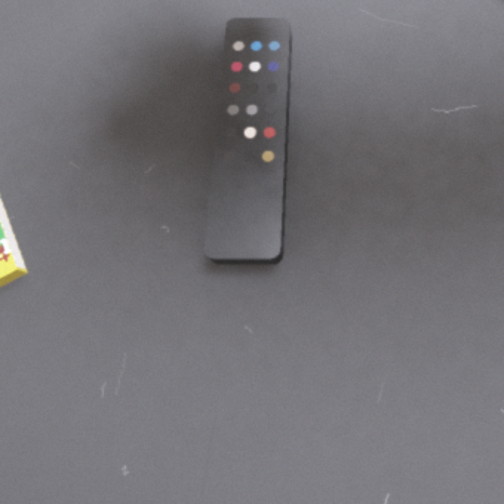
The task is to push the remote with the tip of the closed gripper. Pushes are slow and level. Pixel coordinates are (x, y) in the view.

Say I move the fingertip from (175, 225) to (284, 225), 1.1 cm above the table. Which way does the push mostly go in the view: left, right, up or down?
right

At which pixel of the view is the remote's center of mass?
(252, 132)

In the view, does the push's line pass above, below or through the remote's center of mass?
Below it

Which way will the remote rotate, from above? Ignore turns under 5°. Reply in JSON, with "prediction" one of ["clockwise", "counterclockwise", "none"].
{"prediction": "counterclockwise"}
